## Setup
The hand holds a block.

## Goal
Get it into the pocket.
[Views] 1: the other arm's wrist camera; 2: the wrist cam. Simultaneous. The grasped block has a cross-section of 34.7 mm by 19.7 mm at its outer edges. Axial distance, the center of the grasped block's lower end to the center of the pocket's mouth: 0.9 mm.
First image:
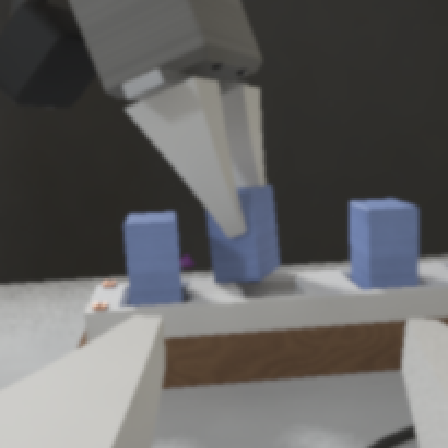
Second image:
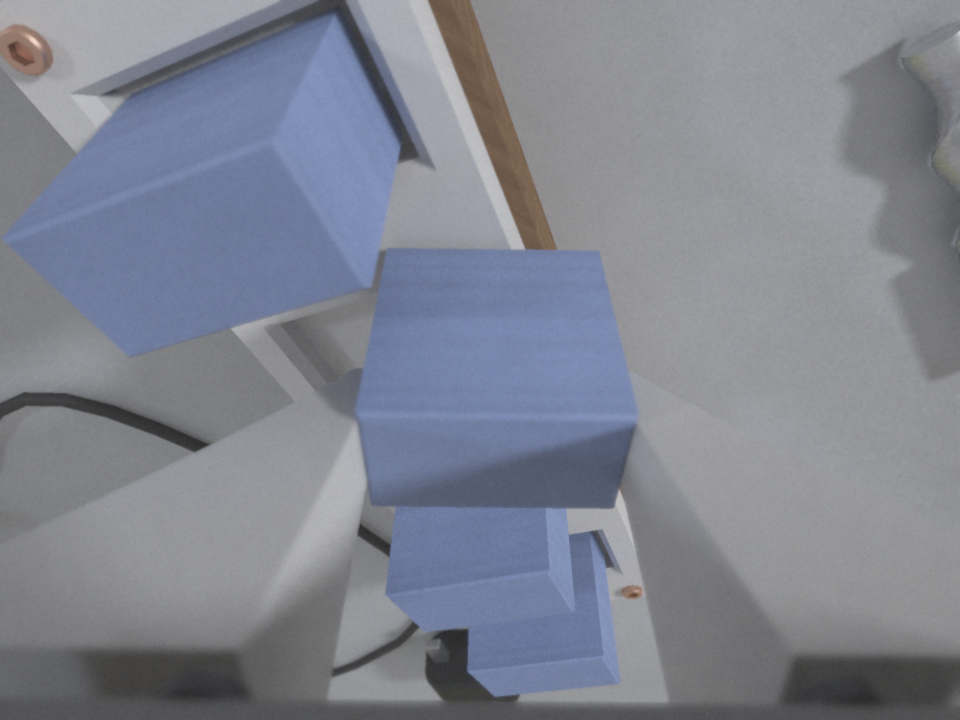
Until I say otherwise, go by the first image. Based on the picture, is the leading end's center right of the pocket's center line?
no

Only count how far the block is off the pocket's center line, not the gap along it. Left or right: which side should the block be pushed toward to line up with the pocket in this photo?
right

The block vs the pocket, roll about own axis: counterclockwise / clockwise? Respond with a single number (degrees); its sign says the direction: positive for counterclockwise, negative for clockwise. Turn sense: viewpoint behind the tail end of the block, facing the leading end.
-21

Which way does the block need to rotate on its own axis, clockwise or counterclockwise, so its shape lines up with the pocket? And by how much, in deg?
counterclockwise, 21°

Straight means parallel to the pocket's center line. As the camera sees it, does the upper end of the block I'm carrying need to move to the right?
Yes

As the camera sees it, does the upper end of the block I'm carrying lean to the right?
No

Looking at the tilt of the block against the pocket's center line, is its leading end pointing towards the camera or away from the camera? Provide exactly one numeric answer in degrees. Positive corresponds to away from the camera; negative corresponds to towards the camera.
-2

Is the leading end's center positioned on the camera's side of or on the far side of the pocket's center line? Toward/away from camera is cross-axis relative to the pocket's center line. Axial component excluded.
far side

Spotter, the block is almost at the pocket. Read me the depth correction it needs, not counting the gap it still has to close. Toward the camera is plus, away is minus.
+20.6 mm
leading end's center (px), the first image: (248, 275)
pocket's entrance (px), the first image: (271, 285)
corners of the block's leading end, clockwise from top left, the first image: (216, 283), (239, 270), (278, 267), (259, 281)
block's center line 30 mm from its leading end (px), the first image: (241, 206)
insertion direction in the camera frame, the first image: [0.05, 0.98, 0.21]
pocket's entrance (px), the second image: (399, 349)
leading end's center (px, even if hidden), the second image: (491, 295)
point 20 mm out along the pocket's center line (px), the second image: (387, 432)
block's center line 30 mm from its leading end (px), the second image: (494, 424)
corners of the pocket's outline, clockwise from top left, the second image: (276, 331), (472, 275), (516, 366), (340, 409)
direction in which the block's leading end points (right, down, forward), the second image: [0.00, -0.67, 0.74]
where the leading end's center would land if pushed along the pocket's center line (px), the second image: (491, 292)
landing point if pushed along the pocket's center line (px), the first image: (248, 277)

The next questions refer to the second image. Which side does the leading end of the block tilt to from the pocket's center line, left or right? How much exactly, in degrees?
0°

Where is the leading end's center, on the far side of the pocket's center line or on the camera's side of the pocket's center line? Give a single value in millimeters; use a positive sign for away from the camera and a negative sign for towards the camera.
-16.1

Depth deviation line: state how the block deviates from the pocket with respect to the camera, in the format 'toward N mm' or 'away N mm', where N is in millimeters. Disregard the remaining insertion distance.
toward 16.1 mm
